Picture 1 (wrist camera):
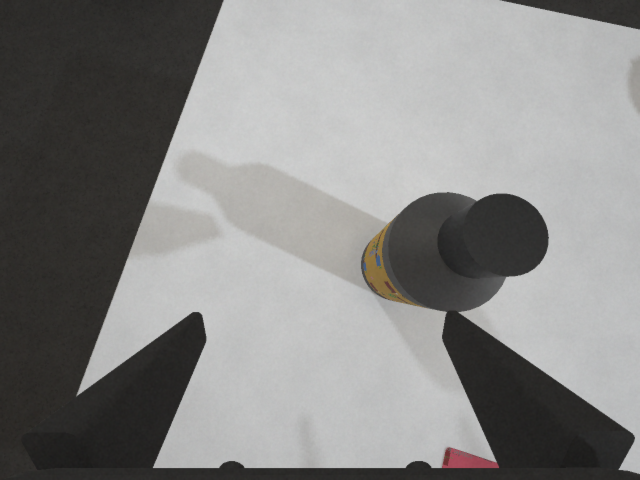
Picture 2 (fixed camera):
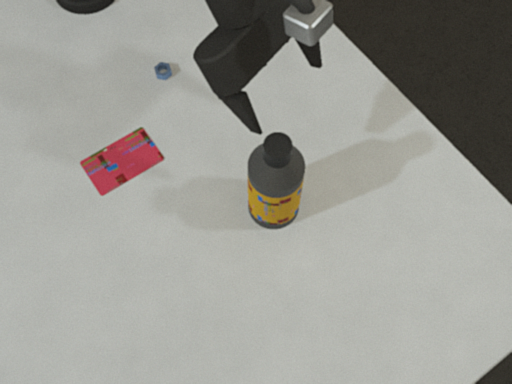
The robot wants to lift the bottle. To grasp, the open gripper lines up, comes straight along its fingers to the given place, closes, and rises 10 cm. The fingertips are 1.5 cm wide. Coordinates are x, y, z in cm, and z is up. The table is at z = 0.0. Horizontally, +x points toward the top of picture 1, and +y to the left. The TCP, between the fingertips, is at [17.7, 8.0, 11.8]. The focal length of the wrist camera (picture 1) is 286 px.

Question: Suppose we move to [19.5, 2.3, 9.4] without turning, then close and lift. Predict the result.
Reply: It's held firmly, and lifts cleanly.
